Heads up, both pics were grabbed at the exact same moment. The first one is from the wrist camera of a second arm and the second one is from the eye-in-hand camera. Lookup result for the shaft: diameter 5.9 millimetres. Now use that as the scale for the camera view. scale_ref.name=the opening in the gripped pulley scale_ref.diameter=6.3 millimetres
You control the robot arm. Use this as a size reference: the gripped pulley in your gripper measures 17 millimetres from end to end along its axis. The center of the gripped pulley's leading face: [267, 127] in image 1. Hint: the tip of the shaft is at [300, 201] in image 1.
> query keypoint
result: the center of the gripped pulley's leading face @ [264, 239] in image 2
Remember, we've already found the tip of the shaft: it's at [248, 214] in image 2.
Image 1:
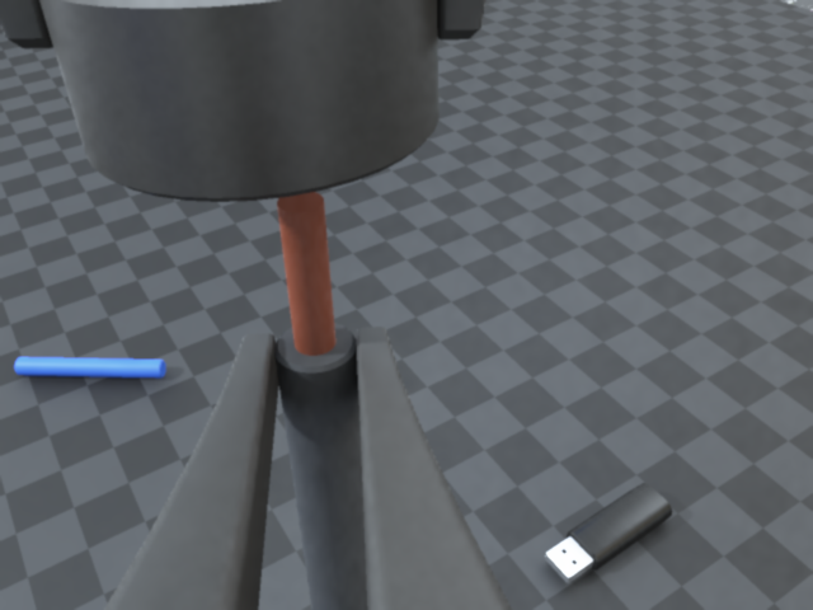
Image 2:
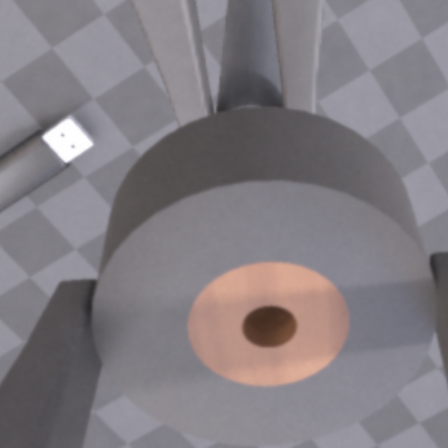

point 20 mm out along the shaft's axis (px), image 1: [283, 38]
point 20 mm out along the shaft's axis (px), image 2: [245, 300]
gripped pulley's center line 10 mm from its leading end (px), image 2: [267, 286]
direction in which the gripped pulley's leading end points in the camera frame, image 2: [-0.14, -0.56, 0.81]
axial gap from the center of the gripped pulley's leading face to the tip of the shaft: 1.09 cm
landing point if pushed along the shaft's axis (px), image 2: [264, 196]
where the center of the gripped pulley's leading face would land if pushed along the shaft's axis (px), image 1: [278, 212]
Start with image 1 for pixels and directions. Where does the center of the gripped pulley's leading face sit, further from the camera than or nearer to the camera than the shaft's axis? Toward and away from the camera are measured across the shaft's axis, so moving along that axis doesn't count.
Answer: nearer
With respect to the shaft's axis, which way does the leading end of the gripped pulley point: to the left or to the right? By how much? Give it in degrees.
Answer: right, 1°
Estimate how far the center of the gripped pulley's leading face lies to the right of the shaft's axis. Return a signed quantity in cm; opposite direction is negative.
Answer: -0.29
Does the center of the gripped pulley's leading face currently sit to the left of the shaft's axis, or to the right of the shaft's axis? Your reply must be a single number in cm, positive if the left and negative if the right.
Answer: 0.29
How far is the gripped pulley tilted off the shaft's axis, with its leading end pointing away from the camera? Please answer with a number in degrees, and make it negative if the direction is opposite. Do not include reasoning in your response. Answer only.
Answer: -2
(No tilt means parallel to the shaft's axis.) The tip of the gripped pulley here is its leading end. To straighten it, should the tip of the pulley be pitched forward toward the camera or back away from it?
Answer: The tip should be pitched back away from the camera.
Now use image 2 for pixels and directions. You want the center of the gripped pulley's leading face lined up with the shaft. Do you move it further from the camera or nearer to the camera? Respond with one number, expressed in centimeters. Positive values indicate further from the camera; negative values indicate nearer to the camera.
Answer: 0.30
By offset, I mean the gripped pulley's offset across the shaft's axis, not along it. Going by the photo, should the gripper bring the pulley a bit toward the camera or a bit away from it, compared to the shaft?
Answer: A bit away from the camera, 3.0 mm.
